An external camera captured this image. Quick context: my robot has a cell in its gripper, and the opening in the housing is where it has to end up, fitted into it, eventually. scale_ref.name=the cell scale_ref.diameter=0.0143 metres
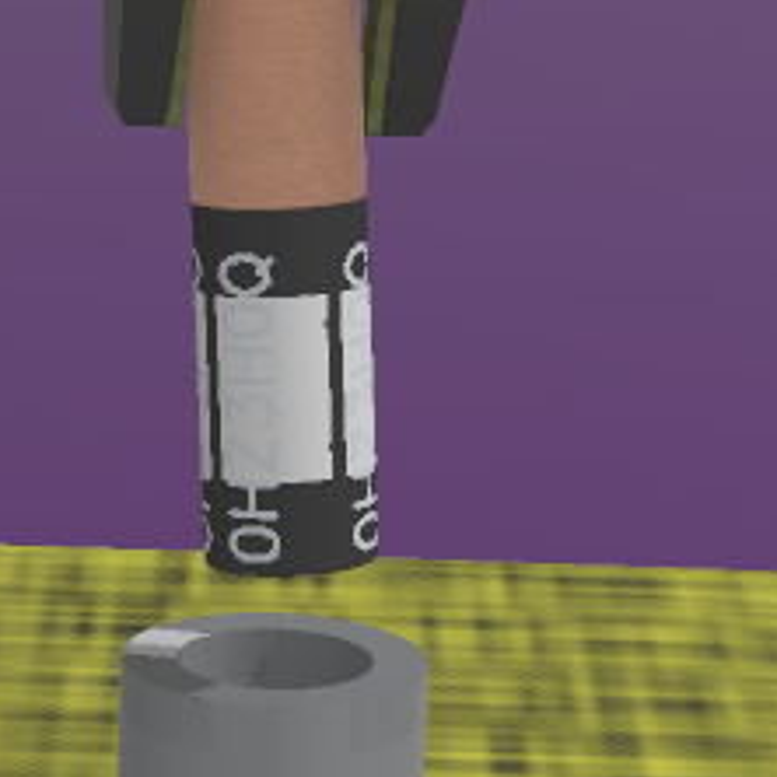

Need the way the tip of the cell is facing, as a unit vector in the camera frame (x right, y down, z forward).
[0.03, 0.99, 0.11]
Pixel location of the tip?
x=292, y=561
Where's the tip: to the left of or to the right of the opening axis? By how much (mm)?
Right, 1.0 mm
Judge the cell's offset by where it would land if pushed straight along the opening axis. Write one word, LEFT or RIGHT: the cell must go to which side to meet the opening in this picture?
LEFT
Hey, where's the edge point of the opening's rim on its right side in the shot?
x=374, y=661
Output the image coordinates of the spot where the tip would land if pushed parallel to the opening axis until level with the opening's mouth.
x=287, y=677
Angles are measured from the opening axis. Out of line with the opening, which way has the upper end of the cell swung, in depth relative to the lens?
Away from the lens
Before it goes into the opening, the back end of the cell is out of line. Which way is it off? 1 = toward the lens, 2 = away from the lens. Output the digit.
2
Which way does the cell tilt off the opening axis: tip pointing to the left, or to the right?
Right
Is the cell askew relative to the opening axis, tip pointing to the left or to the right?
Right
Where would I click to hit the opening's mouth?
x=275, y=658
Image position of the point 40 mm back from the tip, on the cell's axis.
x=274, y=79
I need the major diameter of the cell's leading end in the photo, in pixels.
173 px
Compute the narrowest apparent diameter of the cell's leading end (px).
35 px
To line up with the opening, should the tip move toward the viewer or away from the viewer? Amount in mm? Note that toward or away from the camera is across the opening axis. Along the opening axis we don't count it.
Away, 5.0 mm
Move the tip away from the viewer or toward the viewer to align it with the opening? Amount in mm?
Away, 5.0 mm
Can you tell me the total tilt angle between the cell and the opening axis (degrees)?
6.5 degrees
